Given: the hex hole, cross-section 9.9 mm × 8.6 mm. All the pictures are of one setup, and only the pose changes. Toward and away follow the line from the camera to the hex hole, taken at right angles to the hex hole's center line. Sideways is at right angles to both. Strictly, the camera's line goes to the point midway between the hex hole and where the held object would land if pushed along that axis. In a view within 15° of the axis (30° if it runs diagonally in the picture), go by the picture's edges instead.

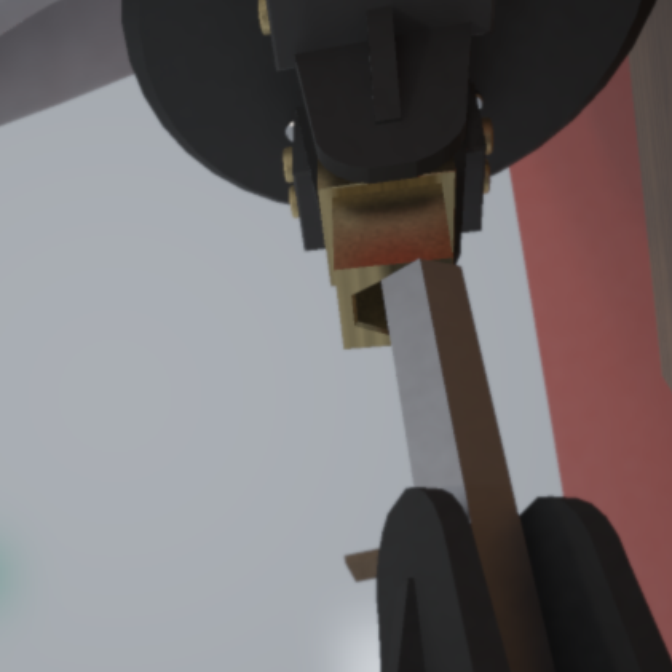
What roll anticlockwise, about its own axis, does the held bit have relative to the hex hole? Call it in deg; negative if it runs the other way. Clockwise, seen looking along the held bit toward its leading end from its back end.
3
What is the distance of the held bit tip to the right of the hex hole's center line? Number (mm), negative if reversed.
3.2
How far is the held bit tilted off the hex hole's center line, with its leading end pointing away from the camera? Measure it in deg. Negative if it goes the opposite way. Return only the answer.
-4
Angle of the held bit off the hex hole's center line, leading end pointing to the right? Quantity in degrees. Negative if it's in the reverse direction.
-3
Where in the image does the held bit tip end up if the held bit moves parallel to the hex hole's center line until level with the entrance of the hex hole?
(420, 276)

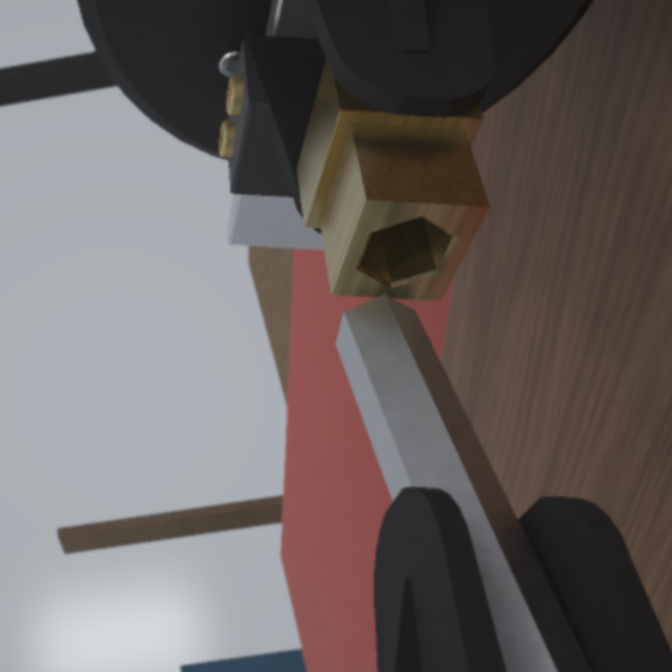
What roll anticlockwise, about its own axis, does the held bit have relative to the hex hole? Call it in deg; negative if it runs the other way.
2
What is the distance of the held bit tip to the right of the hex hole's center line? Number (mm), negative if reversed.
-4.9
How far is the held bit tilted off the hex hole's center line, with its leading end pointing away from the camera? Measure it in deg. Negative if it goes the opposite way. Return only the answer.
8
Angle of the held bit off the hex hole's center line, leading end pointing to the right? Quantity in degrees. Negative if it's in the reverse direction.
-8
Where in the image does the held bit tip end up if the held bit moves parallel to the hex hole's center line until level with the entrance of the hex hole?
(372, 318)

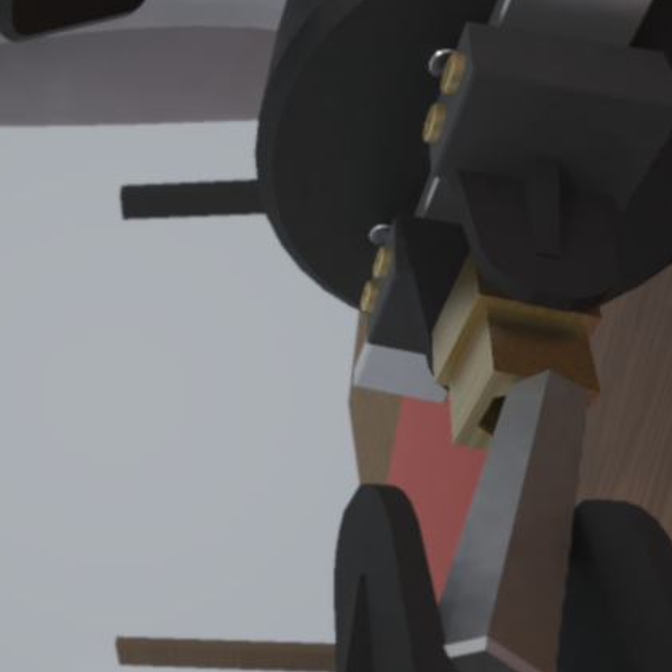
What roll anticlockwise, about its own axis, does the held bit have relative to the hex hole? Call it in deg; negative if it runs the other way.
20
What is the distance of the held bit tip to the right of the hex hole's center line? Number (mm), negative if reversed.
3.0
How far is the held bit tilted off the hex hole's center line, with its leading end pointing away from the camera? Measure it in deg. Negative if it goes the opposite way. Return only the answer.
24
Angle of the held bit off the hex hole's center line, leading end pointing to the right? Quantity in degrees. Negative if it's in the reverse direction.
8
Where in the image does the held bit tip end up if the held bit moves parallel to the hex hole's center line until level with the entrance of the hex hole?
(544, 385)

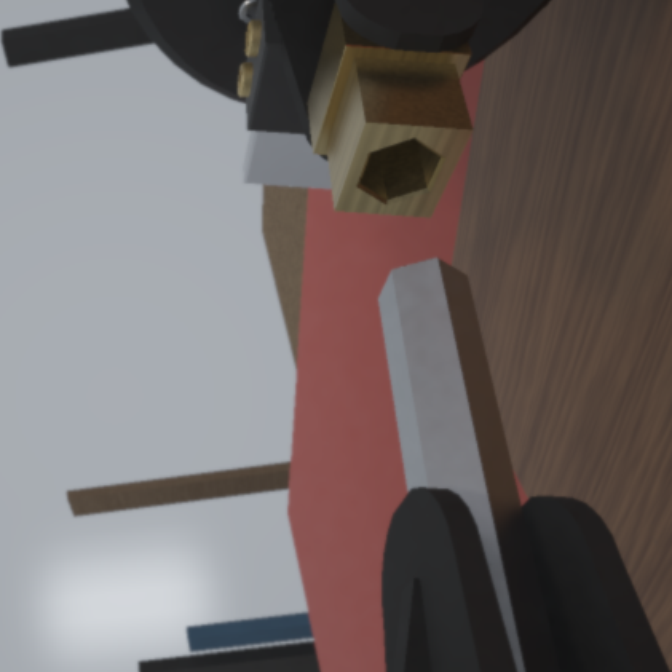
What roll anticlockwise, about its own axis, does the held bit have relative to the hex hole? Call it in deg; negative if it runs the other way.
0
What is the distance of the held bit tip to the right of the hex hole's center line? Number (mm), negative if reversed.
0.0
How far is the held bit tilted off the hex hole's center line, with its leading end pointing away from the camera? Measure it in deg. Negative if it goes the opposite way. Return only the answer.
0
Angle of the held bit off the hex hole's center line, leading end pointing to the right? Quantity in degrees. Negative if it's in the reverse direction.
0
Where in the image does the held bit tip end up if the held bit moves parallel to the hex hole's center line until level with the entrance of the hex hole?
(400, 172)
